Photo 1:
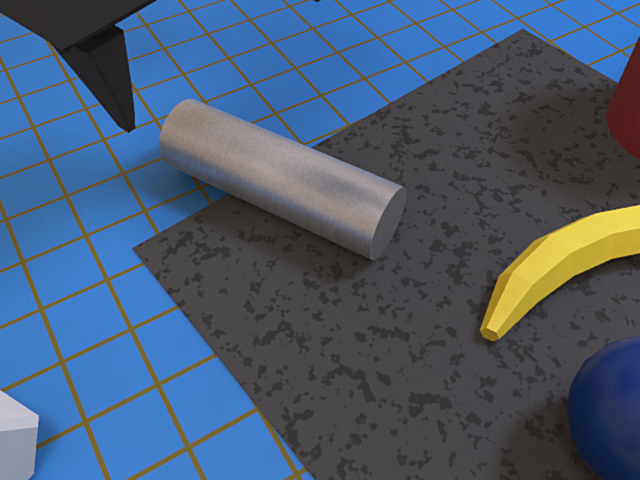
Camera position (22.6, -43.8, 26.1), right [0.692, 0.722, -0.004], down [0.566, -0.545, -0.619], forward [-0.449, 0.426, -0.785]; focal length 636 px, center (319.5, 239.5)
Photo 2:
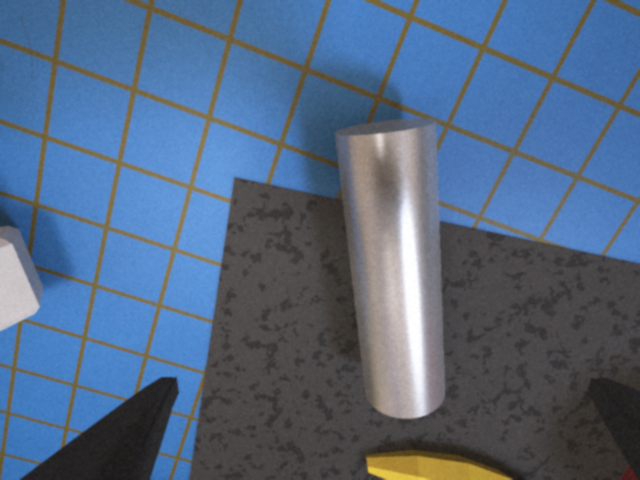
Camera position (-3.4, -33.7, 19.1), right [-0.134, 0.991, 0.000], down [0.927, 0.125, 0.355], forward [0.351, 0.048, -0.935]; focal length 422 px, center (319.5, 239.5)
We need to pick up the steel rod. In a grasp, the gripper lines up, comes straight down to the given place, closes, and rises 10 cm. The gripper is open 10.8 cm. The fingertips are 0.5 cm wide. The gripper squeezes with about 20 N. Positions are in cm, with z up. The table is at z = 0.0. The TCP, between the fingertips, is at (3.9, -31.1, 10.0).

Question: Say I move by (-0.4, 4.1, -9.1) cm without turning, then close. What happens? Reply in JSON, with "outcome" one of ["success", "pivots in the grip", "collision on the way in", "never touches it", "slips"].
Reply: {"outcome": "success"}

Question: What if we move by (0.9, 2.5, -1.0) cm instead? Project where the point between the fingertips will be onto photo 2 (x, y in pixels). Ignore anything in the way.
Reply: (457, 395)

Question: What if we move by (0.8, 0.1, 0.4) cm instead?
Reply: (382, 420)

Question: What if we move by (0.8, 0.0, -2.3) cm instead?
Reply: (368, 355)

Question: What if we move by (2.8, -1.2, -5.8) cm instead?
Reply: (321, 340)
